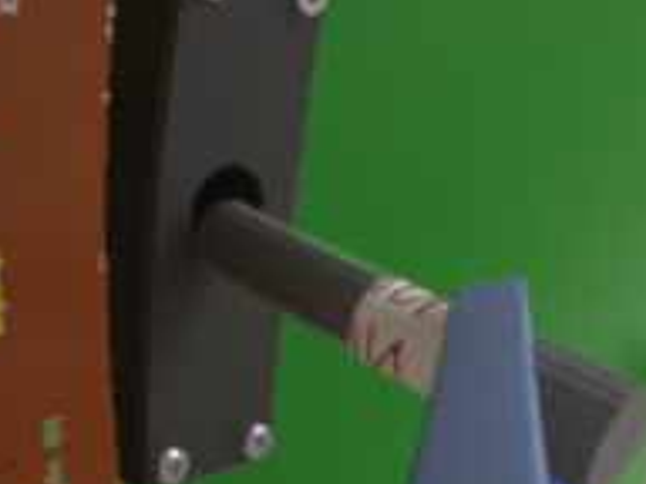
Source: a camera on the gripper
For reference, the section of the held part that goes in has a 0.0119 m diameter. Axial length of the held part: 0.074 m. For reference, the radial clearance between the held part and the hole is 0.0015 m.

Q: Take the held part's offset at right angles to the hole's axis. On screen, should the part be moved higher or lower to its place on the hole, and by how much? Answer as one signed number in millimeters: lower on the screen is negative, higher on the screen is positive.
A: +4.4 mm
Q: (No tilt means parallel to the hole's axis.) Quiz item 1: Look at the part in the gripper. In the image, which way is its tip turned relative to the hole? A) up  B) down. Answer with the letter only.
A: A
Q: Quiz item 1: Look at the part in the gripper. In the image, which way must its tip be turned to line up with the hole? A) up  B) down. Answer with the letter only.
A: B
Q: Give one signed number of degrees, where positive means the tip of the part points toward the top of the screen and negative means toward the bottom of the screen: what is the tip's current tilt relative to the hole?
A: 4
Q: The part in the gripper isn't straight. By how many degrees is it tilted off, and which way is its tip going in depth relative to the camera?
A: 5°, tip toward the camera
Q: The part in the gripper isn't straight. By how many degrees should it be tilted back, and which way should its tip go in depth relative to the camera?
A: 5°, tip away from the camera
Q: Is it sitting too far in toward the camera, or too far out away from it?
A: Too far in toward the camera
